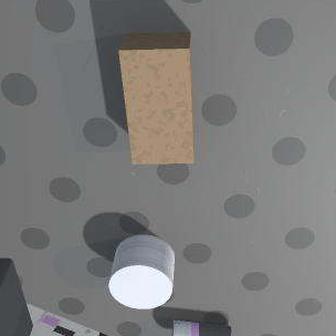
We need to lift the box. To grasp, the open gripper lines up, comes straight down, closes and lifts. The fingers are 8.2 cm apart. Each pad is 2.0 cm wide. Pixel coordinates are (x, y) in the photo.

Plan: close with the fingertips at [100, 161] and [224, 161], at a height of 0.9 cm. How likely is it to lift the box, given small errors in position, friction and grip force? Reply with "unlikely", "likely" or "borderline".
borderline
